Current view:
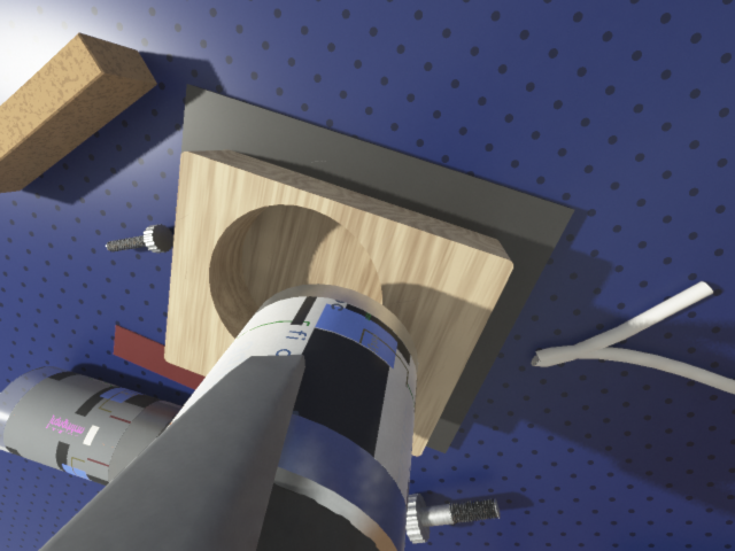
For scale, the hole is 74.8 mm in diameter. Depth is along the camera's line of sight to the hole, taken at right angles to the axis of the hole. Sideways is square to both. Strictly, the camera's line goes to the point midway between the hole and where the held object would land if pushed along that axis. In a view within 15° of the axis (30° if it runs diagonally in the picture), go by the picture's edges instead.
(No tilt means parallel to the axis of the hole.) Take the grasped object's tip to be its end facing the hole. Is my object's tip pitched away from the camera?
No.

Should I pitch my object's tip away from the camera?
Yes.

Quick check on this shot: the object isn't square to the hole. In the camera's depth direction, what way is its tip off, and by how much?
Toward the camera, 7°

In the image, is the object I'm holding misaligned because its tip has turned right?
No

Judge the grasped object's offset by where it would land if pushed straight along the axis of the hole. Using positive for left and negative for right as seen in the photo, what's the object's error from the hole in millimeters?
-26.4 mm

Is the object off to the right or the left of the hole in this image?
The right

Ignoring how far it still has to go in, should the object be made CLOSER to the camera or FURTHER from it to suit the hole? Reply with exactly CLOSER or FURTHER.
CLOSER
